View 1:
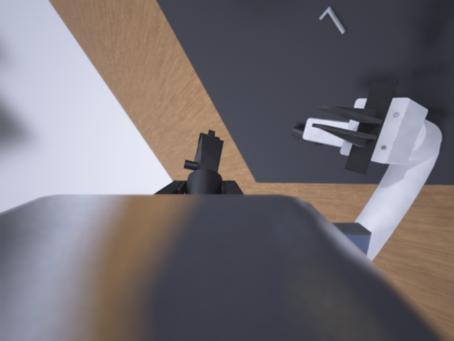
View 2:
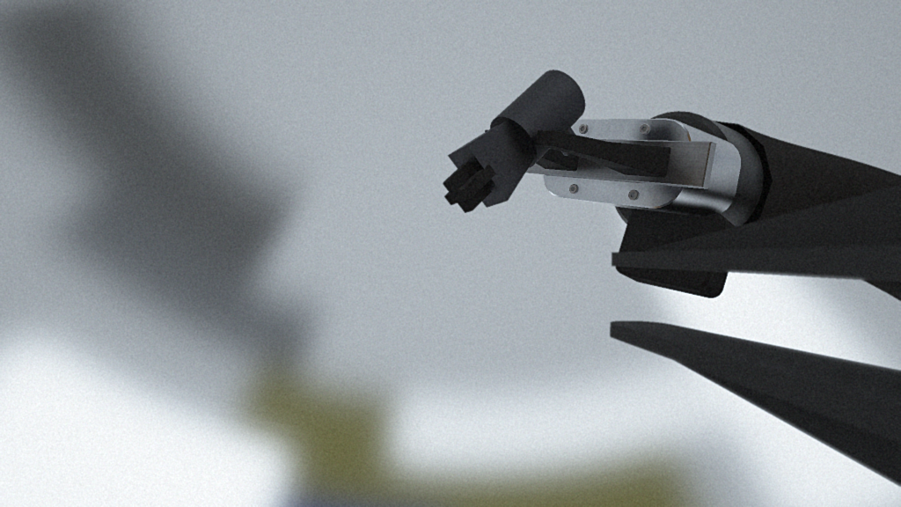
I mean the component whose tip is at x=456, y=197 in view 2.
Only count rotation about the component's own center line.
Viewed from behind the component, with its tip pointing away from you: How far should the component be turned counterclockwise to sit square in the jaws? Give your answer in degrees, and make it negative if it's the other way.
20
